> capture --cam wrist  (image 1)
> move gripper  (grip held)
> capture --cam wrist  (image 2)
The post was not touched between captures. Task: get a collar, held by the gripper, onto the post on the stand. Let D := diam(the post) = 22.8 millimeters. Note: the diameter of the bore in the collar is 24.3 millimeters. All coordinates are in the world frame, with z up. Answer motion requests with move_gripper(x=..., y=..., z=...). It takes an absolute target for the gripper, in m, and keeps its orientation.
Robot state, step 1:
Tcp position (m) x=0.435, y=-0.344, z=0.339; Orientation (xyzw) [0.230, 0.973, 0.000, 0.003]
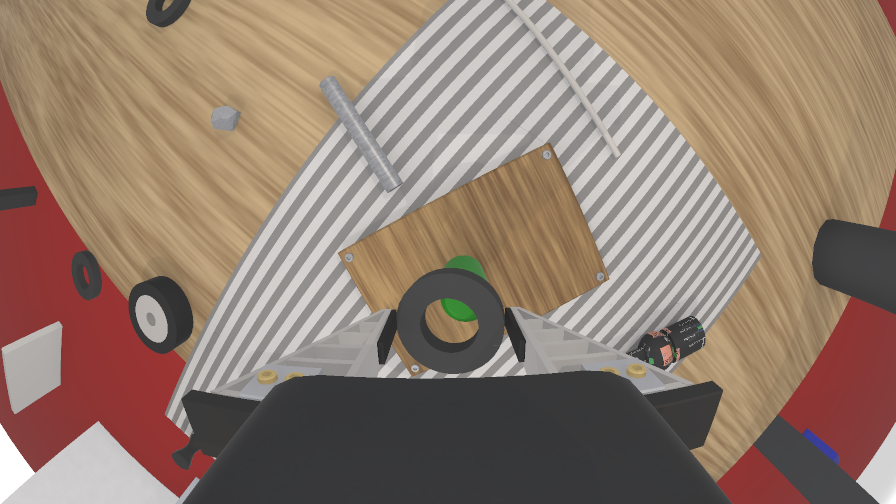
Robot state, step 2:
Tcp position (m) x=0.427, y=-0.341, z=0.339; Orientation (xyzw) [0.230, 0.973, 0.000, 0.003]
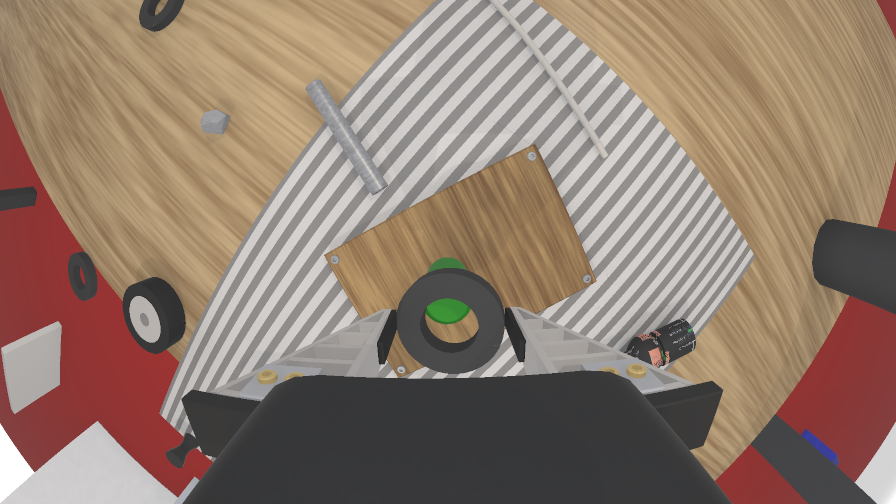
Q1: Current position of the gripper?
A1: x=0.427, y=-0.341, z=0.339
